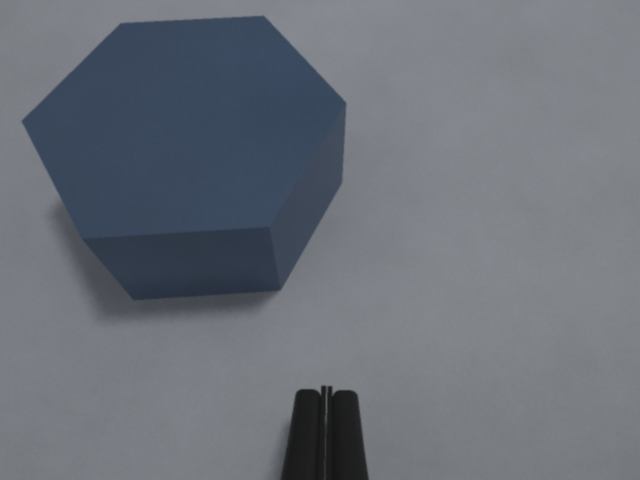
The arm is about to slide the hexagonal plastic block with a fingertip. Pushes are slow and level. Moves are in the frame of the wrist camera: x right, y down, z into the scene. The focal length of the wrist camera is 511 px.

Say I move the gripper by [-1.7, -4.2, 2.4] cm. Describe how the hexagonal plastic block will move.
It slides, and turns counterclockwise by about 10° (seen from above).
